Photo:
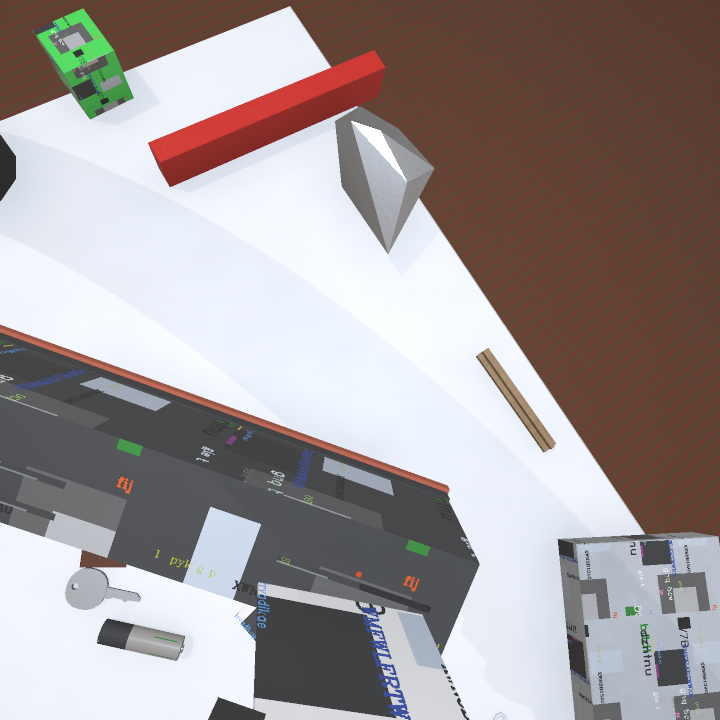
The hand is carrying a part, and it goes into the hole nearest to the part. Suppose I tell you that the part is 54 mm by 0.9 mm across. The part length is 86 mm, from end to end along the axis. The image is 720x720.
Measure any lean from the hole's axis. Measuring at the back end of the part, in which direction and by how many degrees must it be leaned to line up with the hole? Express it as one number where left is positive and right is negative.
+9°
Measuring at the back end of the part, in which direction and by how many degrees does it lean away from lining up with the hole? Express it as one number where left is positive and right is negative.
-9°
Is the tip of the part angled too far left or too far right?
Too far left
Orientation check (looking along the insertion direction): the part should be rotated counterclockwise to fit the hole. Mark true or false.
False
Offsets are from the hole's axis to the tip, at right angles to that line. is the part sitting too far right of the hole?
no
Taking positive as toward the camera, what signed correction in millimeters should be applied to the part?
-4.2 mm
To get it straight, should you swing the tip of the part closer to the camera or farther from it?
farther
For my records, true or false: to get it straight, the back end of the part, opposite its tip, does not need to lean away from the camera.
True
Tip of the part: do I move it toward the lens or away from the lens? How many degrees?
Away from the lens, 3°
